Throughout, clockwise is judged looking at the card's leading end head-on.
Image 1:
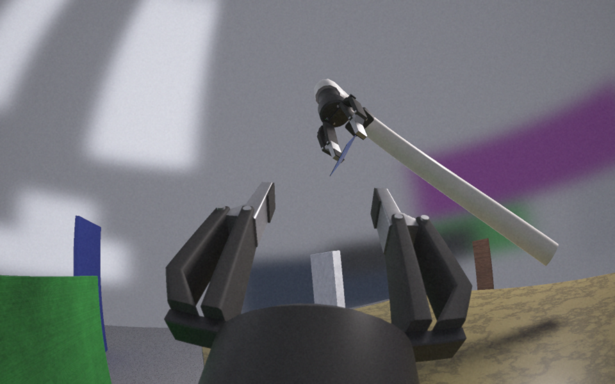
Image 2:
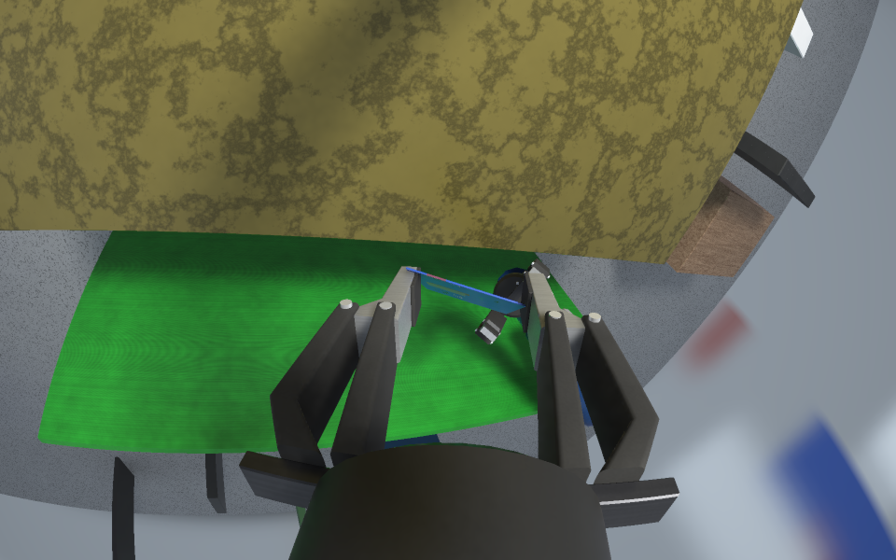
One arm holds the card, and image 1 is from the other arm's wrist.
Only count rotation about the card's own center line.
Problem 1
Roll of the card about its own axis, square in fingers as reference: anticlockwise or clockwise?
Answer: anticlockwise
